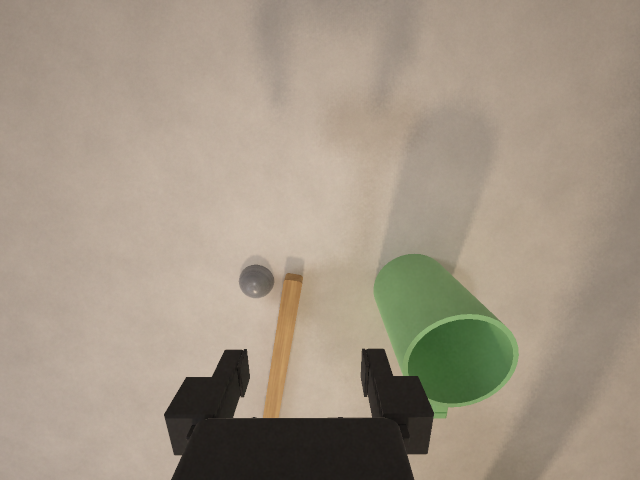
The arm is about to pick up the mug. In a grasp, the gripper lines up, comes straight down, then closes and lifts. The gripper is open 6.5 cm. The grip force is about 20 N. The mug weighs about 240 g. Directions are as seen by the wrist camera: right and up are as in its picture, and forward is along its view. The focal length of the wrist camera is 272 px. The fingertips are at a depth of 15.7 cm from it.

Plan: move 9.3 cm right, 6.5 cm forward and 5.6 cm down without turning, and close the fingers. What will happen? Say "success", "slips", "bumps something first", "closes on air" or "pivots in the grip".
success

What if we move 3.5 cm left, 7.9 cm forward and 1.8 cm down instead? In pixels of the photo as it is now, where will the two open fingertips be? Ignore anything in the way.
(231, 343) and (306, 342)

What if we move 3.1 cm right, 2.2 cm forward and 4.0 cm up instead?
(304, 287) and (402, 286)

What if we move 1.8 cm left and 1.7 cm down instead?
(217, 392) and (329, 392)

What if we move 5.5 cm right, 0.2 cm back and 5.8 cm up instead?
(343, 264) and (458, 263)

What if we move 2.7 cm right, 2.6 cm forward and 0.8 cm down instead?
(298, 357) and (394, 357)

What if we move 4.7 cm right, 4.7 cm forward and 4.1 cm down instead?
(327, 389) and (414, 388)

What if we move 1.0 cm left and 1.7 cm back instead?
(221, 377) and (347, 377)

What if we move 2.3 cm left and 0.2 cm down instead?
(208, 367) and (320, 366)
